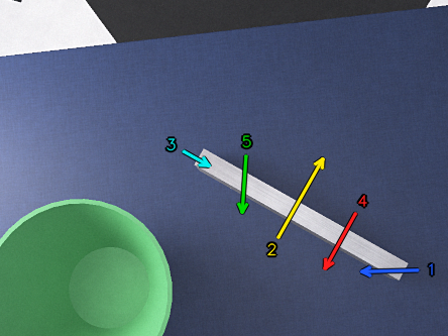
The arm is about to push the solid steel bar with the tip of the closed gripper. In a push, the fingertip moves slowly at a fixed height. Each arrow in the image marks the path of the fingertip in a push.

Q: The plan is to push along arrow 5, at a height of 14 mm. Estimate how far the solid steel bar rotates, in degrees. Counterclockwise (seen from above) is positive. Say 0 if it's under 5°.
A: 21
